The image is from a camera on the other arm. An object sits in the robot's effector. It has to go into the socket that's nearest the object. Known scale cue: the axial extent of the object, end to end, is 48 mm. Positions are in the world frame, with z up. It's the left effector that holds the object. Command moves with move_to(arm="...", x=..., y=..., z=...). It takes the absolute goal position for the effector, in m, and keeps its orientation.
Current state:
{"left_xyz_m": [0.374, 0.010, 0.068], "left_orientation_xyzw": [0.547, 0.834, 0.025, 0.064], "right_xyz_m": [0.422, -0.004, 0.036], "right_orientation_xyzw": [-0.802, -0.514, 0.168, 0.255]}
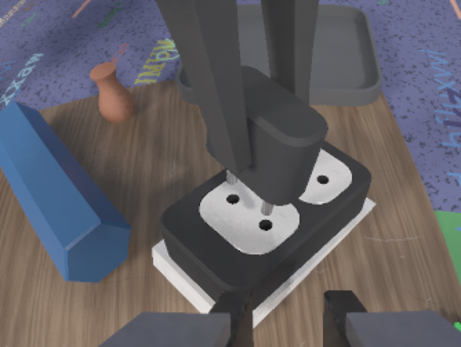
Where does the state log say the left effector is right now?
[0.374, 0.010, 0.068]

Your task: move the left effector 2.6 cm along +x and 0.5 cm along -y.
move_to(arm="left", x=0.400, y=0.005, z=0.068)
